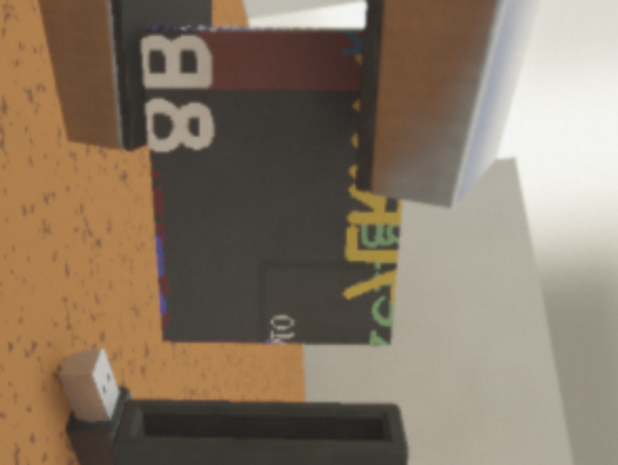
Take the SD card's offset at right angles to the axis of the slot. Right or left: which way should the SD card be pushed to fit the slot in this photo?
It should be pushed to the left.

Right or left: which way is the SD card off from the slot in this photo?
It's off to the right.

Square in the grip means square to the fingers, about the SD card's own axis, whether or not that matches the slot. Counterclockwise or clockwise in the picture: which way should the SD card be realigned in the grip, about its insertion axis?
clockwise

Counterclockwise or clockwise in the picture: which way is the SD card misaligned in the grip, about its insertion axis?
counterclockwise

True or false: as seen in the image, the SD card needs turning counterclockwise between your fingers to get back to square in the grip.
False

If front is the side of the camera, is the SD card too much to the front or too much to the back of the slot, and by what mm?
Too much to the back, 3.7 mm.

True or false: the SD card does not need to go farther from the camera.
True
